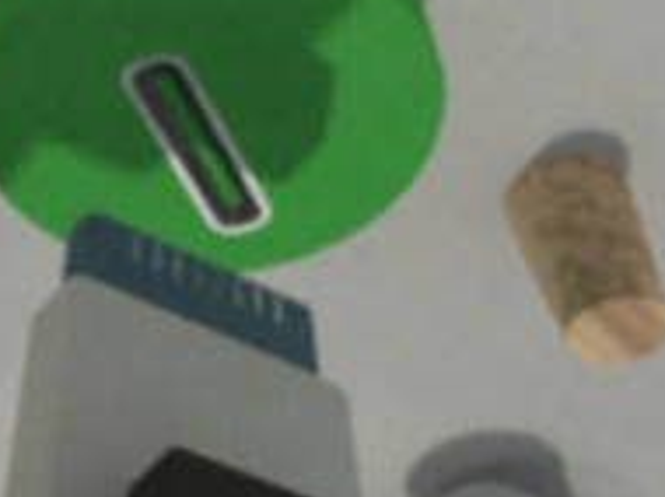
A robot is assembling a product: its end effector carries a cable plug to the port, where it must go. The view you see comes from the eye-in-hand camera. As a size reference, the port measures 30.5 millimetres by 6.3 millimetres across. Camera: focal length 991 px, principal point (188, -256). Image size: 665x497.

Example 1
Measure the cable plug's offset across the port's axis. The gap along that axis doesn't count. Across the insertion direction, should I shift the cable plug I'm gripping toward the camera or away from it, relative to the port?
I should shift it toward the camera.
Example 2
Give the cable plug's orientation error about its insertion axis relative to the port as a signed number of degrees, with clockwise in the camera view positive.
-34.3°
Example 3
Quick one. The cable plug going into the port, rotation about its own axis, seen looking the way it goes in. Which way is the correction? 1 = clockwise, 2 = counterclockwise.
1
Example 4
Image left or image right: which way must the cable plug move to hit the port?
Image right
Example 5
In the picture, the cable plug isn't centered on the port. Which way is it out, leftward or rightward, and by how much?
Leftward, 1.2 mm
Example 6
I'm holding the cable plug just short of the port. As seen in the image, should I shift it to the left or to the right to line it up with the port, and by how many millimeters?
To the right, 1.2 mm
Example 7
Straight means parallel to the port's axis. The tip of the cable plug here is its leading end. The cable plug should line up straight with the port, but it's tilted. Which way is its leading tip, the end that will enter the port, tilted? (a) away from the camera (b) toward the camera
a
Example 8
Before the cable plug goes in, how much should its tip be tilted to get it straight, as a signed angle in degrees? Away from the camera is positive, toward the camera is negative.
-2.2°
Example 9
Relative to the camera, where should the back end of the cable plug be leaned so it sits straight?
Away from the camera
